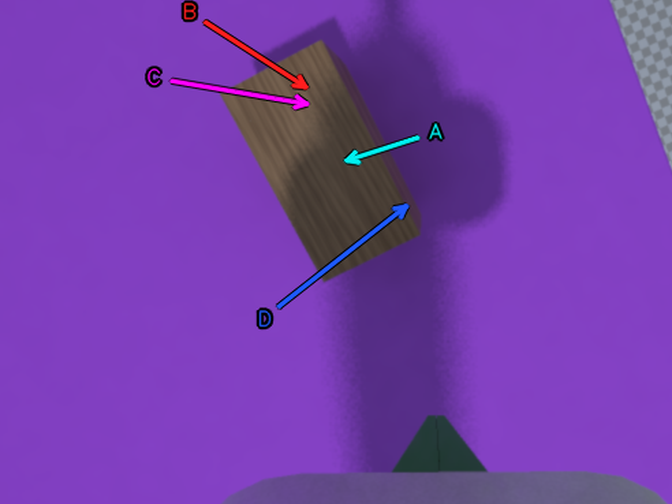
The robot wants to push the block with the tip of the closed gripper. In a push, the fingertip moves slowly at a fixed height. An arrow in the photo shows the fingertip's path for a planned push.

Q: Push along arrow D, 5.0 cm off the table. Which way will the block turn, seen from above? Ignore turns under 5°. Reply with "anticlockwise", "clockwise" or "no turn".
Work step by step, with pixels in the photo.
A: The push goes from (278, 306) to (406, 206).
In the photo, it goes mostly right.
The center of mass is at (335, 163). Projected to the push's height, it's at (331, 164).
The push's line passes below the center of mass.
Pushing right, below the center of mass, turns it counterclockwise.
Answer: anticlockwise
